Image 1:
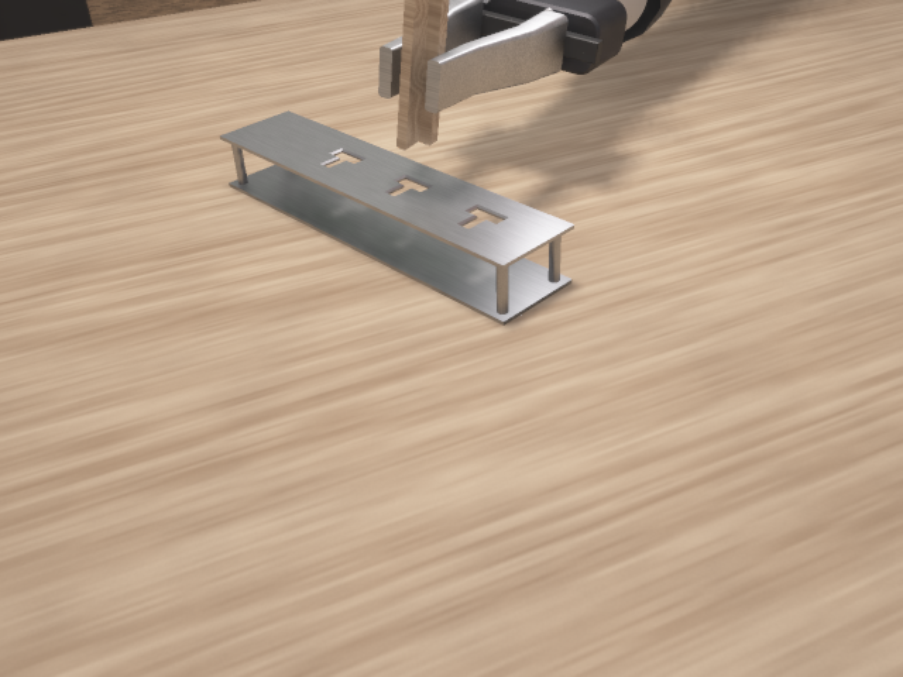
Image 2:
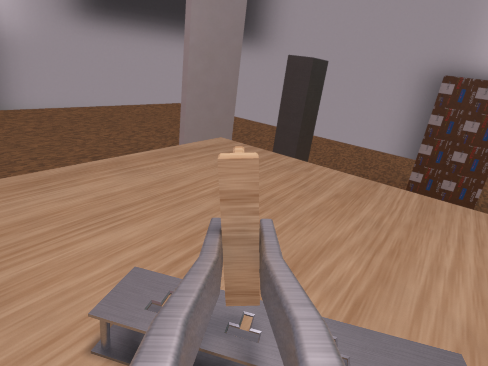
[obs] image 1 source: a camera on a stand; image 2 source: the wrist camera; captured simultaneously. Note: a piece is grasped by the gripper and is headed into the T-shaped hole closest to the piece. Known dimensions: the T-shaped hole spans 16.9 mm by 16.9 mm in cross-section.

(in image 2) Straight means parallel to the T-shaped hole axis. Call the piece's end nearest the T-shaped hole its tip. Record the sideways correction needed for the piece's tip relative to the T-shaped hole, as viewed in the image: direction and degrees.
Left, 8°
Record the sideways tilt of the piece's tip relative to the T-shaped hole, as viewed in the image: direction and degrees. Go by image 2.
Right, 8°
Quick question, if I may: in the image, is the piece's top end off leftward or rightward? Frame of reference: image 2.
It is off 8° leftward.
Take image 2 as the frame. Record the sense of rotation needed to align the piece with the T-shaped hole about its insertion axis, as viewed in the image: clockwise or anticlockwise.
clockwise
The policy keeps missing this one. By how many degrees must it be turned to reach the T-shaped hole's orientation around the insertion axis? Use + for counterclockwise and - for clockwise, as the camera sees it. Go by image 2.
-14°
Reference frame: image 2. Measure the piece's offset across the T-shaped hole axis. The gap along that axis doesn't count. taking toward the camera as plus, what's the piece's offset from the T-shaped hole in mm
+2.4 mm
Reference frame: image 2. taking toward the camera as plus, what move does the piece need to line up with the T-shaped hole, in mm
-2.4 mm
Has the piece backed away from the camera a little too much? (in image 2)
No
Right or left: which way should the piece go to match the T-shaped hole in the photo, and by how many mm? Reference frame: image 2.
Right, 3.8 mm
